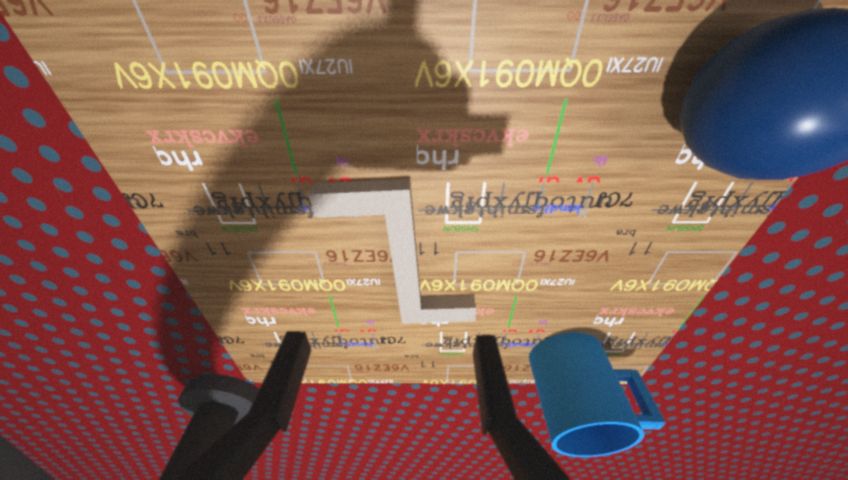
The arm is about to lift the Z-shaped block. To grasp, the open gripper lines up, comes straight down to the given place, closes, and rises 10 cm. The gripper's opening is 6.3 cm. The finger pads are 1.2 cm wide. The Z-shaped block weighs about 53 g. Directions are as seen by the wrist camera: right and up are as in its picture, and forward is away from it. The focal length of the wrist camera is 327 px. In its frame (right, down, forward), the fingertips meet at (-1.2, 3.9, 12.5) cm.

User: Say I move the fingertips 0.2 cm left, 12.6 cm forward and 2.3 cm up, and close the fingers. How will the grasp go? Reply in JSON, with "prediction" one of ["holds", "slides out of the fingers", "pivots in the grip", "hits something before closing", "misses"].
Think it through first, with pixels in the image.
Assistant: Open fingertips: (363, 259) and (445, 261)
Their height above the table: 0.8 cm
Way in: clear.
The fingers overlap it by 0.7 cm from their tips.
Width at the pads: 1.8 cm
Once gripped, the pads press on it head-on.
Weight: about 53 g
Center of mass: (405, 261), 0.2 cm horizontally from the middle of where it's gripped
The pads can hold that.
Answer: {"prediction": "holds"}
